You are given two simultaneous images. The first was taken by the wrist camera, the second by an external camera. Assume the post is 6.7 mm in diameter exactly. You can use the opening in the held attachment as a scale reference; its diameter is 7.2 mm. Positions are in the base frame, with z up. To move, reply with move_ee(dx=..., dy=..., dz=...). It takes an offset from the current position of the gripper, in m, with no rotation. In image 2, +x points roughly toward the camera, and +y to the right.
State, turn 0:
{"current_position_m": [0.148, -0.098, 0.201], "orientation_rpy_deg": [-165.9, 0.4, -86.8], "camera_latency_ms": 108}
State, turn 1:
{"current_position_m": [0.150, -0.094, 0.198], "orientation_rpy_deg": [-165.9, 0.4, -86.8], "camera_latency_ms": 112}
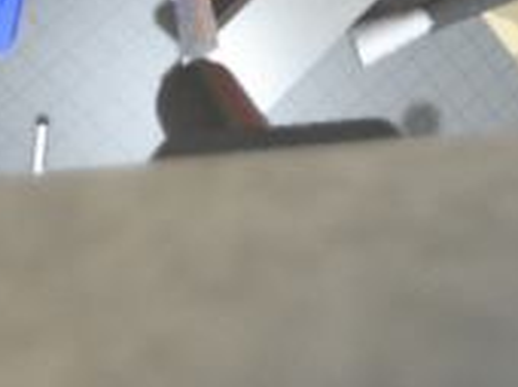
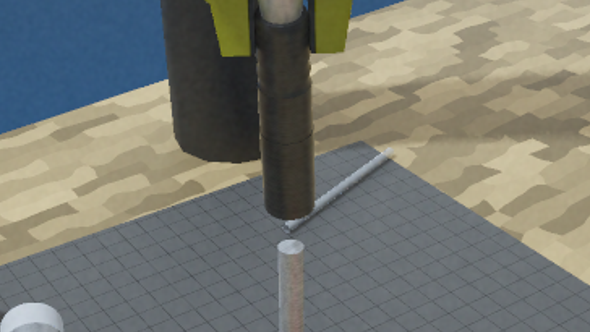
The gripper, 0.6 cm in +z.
move_ee(dx=0.000, dy=0.000, dz=0.006)
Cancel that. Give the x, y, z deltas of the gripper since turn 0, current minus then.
[0.002, 0.004, -0.003]
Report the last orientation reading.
[-165.9, 0.4, -86.8]
